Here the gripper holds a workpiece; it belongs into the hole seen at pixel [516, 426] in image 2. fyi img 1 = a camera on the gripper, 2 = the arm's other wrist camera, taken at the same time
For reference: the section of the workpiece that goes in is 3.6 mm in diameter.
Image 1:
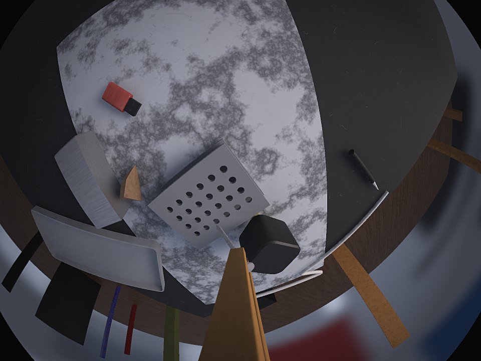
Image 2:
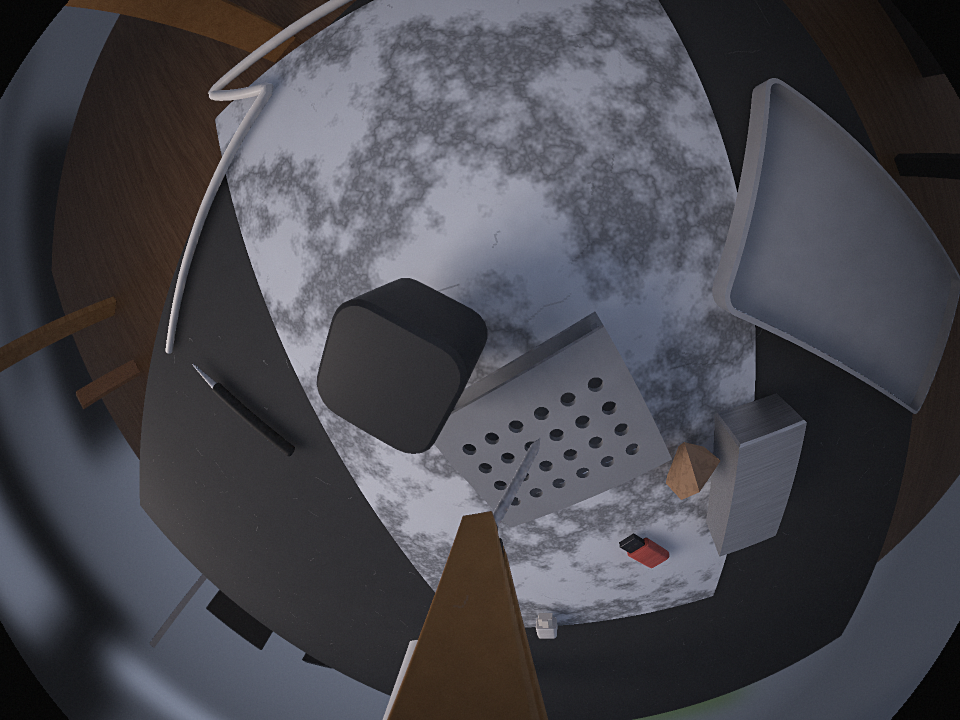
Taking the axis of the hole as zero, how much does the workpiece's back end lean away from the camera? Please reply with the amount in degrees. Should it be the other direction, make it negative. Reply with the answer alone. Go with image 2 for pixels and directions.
9
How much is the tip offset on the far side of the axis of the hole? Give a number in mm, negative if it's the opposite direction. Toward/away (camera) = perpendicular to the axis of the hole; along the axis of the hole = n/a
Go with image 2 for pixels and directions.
-2.9
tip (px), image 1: (216, 225)
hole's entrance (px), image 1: (226, 214)
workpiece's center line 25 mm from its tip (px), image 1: (228, 241)
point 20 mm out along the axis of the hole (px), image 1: (228, 229)
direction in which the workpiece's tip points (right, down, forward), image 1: [-0.45, -0.25, 0.86]
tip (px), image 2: (539, 438)
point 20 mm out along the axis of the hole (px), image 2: (511, 457)
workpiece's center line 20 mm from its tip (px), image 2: (519, 476)
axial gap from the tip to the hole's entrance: 10.7 mm
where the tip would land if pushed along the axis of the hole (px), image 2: (540, 422)
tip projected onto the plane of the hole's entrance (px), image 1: (216, 217)
